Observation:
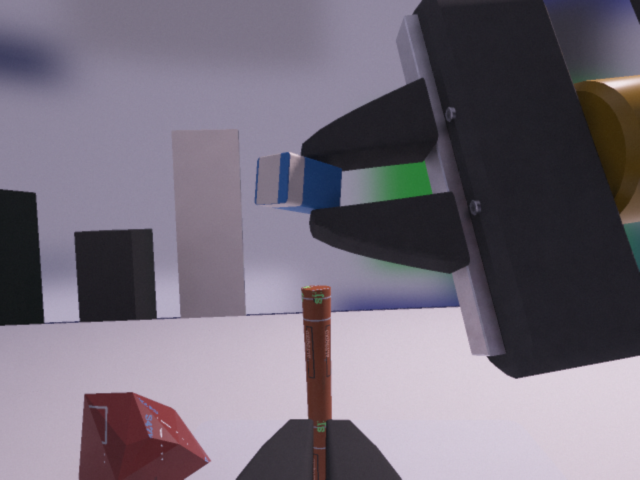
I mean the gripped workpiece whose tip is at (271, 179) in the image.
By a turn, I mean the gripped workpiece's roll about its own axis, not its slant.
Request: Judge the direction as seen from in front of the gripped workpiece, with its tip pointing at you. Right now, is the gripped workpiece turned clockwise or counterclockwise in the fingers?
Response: clockwise
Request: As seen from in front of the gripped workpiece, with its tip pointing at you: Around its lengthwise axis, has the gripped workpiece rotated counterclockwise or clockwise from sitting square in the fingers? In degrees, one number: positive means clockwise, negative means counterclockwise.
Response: 17
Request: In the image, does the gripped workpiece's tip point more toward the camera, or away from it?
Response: toward
